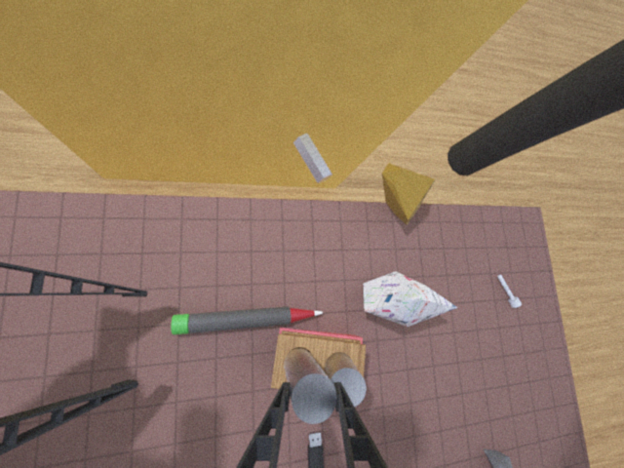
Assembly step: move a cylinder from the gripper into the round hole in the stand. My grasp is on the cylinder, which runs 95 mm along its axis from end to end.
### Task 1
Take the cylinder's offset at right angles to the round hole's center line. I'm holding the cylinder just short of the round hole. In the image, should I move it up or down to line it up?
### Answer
down

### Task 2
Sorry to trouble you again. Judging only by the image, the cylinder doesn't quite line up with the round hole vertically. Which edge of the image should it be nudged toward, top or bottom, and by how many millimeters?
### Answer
Bottom, 1.3 mm

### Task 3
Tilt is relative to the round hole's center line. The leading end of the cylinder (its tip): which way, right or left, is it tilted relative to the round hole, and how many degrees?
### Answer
Left, 8°

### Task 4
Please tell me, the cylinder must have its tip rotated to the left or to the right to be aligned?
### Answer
To the right.

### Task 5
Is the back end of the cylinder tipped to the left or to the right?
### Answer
right
